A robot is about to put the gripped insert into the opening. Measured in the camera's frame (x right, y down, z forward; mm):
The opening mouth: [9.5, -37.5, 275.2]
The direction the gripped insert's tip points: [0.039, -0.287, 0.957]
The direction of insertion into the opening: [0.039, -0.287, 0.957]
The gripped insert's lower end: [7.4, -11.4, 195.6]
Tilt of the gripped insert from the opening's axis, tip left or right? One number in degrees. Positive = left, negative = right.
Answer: 0
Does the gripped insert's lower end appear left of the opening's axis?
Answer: No
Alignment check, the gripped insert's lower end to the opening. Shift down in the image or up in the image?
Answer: Up
